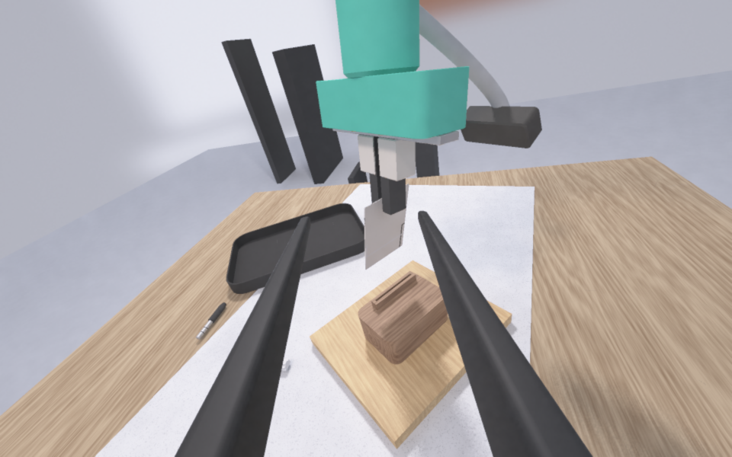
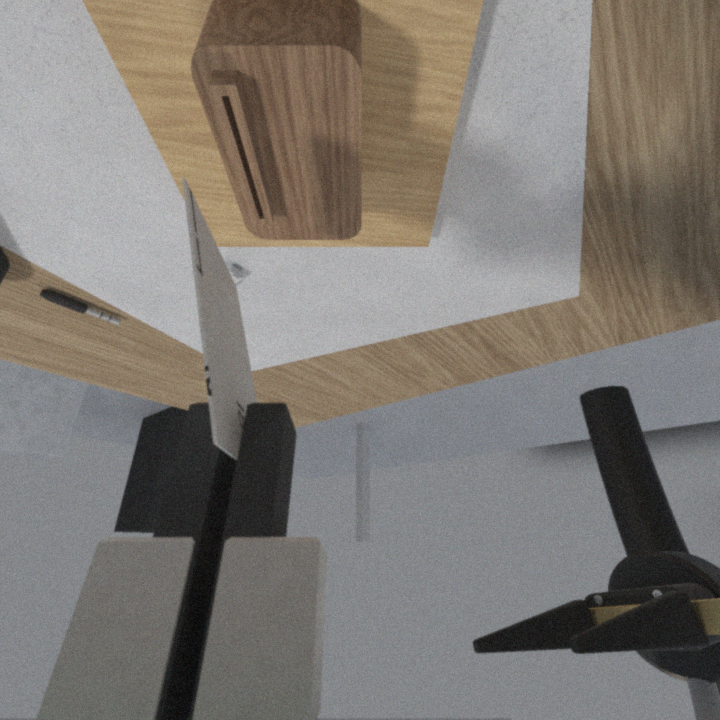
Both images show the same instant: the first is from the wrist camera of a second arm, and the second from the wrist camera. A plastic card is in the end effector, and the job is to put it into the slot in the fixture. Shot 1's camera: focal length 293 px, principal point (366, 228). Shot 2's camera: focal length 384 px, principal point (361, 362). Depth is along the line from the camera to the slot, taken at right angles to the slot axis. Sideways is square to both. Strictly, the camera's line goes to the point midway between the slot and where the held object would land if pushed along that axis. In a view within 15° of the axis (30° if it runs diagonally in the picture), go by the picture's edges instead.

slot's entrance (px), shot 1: (393, 286)
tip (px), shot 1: (384, 257)
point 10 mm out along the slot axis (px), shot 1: (392, 280)
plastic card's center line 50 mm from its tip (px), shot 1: (386, 224)
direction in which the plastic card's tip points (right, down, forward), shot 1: [0.01, 0.71, 0.70]
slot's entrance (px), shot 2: (246, 166)
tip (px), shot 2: (213, 241)
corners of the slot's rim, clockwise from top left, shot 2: (221, 95), (228, 95), (264, 218), (259, 218)
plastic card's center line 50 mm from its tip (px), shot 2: (231, 356)
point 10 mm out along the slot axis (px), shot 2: (243, 183)
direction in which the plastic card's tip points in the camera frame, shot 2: [-0.28, -0.86, 0.43]
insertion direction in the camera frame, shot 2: [0.00, -0.90, 0.44]
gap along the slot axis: 40.9 mm
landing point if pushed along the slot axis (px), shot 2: (230, 166)
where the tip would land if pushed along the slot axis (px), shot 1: (390, 284)

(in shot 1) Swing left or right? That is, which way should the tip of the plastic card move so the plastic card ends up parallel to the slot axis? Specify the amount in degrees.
right, 9.7°

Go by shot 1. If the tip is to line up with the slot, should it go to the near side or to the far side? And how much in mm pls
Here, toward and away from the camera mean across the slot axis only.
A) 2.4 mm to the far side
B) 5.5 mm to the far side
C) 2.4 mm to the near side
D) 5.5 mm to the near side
D

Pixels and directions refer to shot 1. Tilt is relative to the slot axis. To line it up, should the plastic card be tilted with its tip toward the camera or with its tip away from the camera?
Tilt it 13.0° with its tip toward the camera.

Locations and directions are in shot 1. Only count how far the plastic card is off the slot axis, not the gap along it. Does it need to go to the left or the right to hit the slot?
right

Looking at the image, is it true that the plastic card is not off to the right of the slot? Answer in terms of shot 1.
Yes
